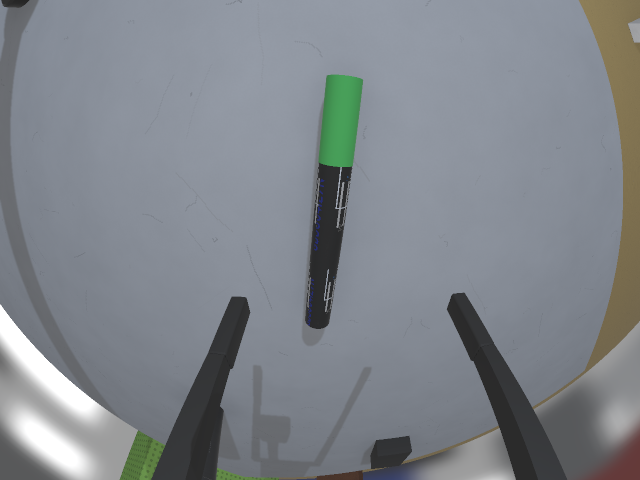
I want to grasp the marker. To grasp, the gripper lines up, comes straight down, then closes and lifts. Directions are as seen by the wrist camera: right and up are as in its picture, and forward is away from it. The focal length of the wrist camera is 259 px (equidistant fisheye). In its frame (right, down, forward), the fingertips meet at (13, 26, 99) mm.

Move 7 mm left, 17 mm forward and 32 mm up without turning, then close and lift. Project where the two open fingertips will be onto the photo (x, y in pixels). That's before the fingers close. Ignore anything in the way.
(243, 228) and (421, 227)

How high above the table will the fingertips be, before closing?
23 mm

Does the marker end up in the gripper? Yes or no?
No

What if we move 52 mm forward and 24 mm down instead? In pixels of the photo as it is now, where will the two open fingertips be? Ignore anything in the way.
(273, 321) and (406, 319)

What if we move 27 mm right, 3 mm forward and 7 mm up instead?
(316, 287) and (494, 279)
